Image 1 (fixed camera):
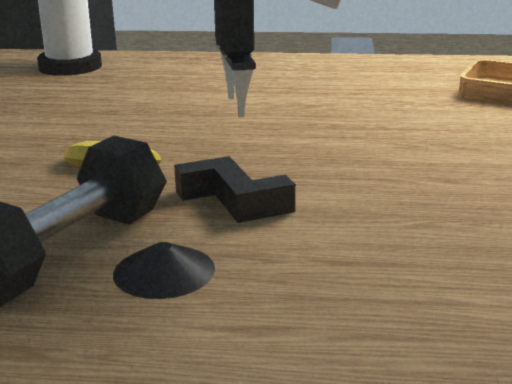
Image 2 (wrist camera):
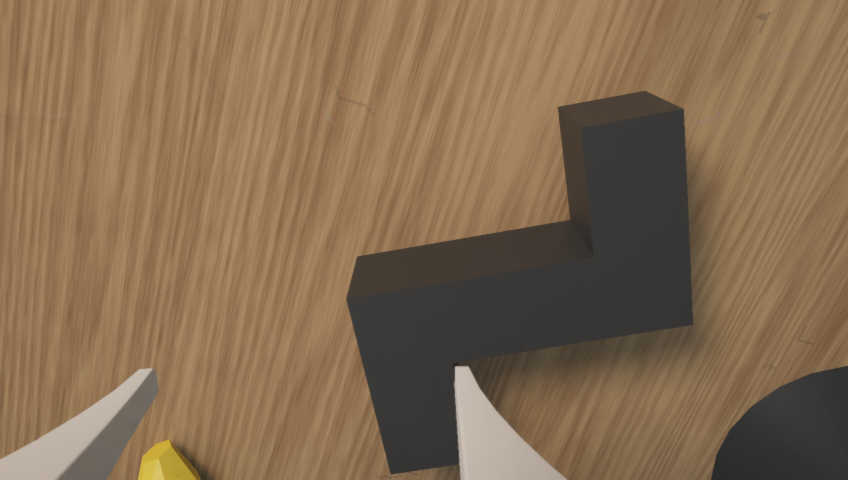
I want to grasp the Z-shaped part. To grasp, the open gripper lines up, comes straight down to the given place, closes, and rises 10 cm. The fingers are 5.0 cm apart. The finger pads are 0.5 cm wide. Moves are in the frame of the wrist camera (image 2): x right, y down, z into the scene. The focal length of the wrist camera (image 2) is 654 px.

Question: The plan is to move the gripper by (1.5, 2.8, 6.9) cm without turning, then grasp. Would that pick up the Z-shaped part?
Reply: Yes.

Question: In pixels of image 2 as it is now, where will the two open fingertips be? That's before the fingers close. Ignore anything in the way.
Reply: (314, 429) and (497, 428)

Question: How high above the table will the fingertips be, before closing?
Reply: 1.7 cm
